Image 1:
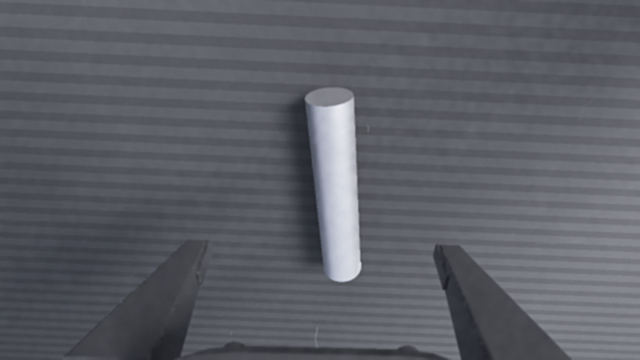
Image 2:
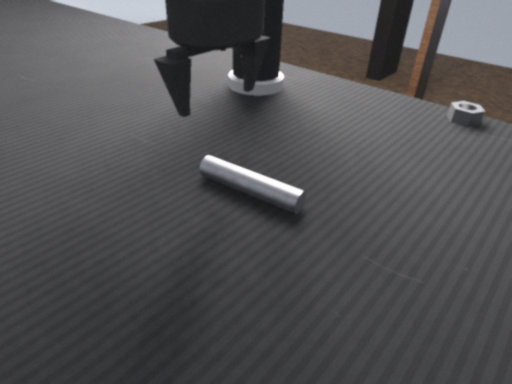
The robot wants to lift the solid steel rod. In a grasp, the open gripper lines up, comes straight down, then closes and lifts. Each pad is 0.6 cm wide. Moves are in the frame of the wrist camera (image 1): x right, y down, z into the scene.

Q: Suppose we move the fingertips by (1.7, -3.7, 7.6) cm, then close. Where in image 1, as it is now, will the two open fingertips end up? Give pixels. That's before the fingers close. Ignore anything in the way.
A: (283, 150) and (426, 153)

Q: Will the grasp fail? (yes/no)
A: no

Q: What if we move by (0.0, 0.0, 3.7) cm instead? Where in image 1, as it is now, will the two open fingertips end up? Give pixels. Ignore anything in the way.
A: (236, 231) and (410, 234)

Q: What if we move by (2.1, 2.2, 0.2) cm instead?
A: (275, 309) and (494, 314)

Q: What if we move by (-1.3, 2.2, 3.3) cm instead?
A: (202, 285) and (381, 289)

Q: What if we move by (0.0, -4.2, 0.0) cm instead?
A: (212, 120) and (434, 124)

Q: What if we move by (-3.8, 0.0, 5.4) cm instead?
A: (159, 227) and (318, 230)

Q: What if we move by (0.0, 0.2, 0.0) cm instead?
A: (212, 252) and (433, 257)

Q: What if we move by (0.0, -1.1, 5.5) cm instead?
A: (243, 204) and (401, 207)
